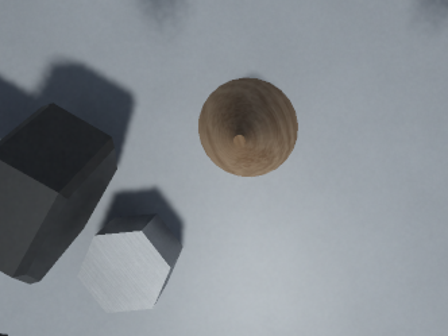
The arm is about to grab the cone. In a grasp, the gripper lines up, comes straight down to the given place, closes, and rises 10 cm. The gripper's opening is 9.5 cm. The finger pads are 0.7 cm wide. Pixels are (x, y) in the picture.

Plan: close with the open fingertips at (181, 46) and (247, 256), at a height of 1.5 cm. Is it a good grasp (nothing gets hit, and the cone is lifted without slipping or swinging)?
No
